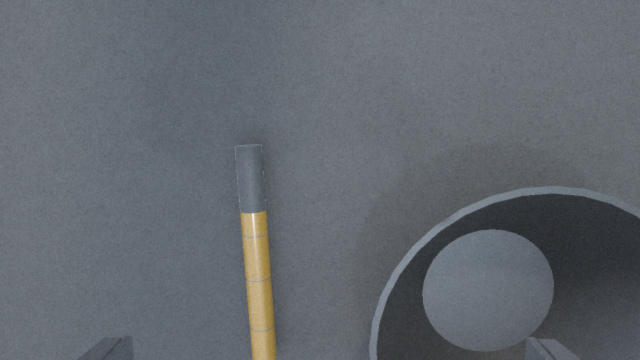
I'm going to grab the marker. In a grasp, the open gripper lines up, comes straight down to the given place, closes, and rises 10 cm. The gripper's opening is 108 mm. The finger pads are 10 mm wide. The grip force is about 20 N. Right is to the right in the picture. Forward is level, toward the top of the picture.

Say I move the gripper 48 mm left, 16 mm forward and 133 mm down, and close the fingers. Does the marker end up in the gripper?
No.

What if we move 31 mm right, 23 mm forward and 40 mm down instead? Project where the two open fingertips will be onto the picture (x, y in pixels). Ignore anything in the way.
(263, 229) and (566, 229)

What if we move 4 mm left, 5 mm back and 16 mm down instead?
(146, 336) and (487, 337)

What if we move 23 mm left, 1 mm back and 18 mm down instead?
(87, 320) and (424, 321)
